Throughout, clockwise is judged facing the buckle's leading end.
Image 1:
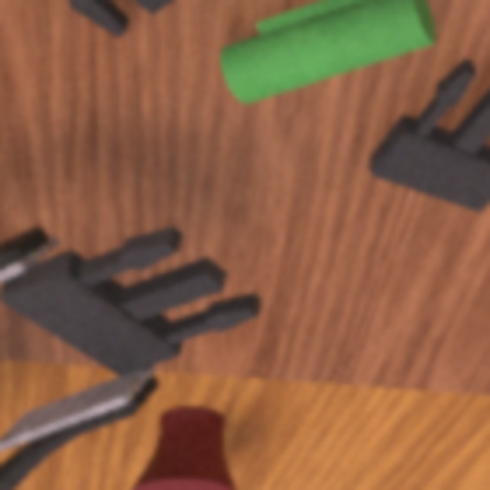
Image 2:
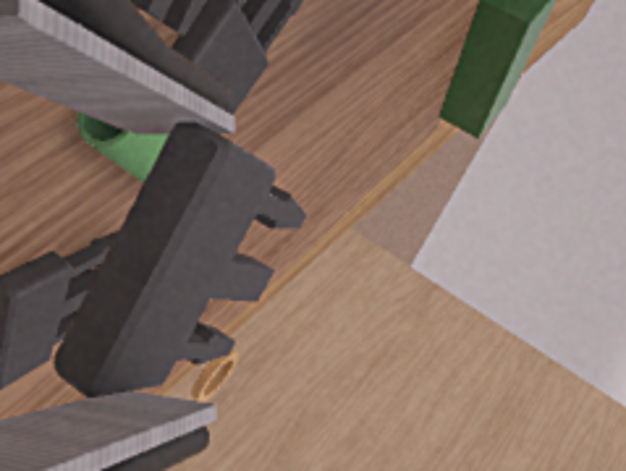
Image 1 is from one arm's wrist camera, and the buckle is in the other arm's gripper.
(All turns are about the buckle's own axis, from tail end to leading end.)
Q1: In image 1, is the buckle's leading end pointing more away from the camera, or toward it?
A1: toward

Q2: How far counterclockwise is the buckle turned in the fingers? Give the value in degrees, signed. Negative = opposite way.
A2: 26

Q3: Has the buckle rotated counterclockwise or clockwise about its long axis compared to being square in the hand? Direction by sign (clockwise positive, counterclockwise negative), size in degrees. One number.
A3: -26
